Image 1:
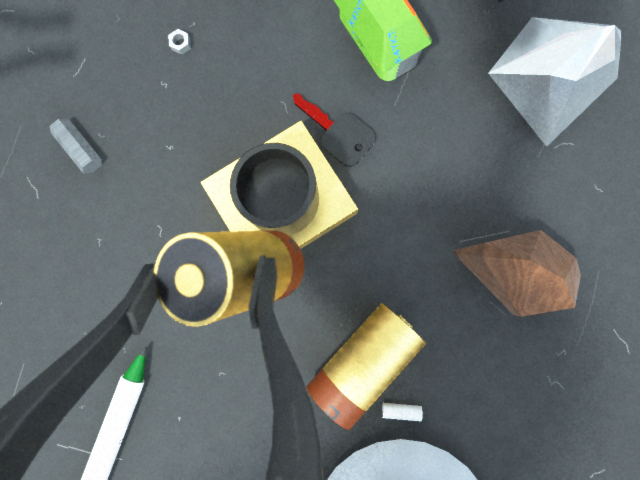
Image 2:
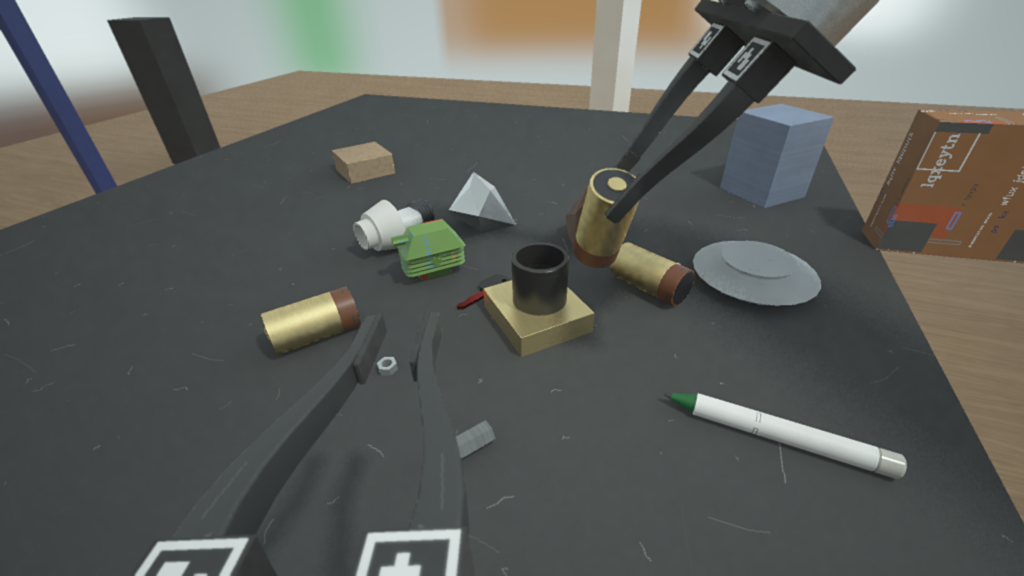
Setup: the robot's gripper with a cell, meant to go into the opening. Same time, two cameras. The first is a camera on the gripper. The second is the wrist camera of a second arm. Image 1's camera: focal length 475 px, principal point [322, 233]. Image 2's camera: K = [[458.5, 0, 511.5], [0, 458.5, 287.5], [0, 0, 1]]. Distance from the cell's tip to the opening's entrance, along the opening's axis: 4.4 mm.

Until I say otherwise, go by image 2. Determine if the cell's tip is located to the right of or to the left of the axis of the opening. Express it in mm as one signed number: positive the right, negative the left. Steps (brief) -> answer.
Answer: Bottom at [594, 250], opening at [540, 256]
Gap along the axis ≈ 4.4 mm
Pushed straight in, it lands at [594, 257]
Its miss has a component of 54.1 px to the right
Scale that way ≈ 1.72 px/mm
Offset = 54.1 / 1.72 = 31.5 mm
So: 31.5
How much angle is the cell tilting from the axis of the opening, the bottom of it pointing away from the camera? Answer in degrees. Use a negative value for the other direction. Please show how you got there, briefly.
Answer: If it were straight, the cell would be seen about 60° from end-on
It's seen about 42° from end-on
Its top leans 60 - 42 = 18° nearer to the camera, so its bottom points further from the camera
So: 18
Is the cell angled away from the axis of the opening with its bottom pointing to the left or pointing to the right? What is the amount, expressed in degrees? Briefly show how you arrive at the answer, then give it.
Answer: Bottom at [594, 250]
50 mm back along its center line: [616, 185]
If it were straight, that would be at [602, 167]
The difference has a component of 13.0 px to the right
At about 2.02 px/mm, that's 13.0 / 2.02 = 6.4 mm
Its top leans asin(6.4 / 50) = 7° that way, so its bottom points to the left
So: 7 degrees left
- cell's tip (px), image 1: [272, 264]
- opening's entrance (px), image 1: [272, 184]
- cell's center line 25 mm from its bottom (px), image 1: [238, 271]
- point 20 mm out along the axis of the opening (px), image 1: [264, 172]
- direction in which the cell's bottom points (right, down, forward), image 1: [0.35, -0.02, 0.94]
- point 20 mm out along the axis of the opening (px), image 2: [540, 226]
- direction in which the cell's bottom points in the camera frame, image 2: [-0.07, 0.58, 0.81]
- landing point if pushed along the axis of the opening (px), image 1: [274, 265]
